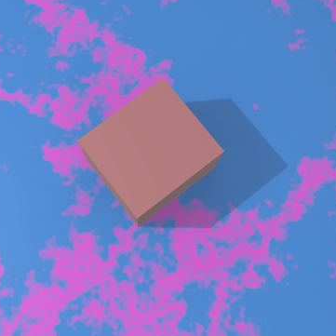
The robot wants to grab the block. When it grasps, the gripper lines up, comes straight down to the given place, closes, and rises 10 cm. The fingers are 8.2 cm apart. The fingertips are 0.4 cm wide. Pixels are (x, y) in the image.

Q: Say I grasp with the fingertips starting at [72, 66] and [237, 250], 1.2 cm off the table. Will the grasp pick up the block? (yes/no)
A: yes
